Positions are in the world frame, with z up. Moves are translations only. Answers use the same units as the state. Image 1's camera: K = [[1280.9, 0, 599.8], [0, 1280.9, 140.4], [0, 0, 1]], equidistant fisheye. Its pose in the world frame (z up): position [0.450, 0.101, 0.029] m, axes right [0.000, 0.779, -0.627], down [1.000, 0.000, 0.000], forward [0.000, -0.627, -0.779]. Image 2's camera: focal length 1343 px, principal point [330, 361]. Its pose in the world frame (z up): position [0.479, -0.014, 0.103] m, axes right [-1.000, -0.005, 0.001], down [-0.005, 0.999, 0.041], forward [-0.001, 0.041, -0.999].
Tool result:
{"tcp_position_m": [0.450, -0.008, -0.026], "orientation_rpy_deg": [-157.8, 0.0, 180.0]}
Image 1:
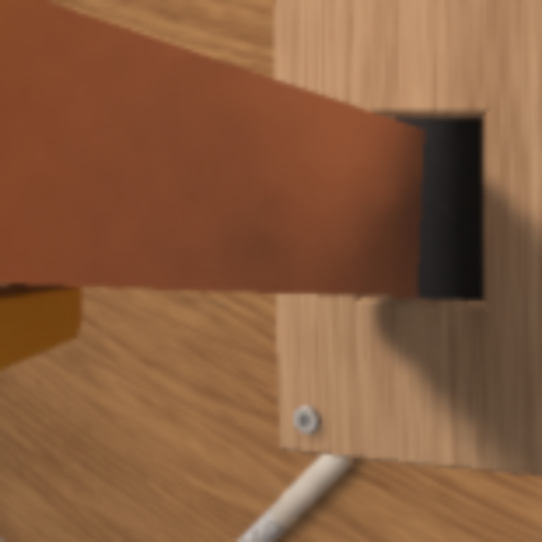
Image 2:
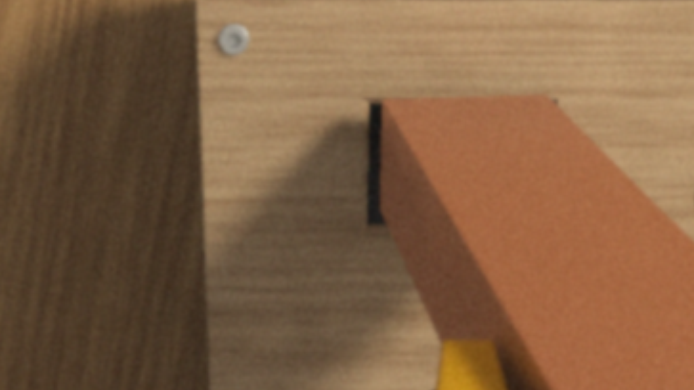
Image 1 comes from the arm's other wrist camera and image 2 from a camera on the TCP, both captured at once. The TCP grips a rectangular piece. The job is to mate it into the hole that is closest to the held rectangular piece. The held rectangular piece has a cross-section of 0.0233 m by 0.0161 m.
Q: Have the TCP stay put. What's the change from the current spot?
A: [0.000, 0.000, 0.000]
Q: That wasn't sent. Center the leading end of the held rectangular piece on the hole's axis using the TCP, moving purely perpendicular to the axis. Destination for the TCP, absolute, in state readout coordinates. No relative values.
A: [0.450, -0.004, -0.028]
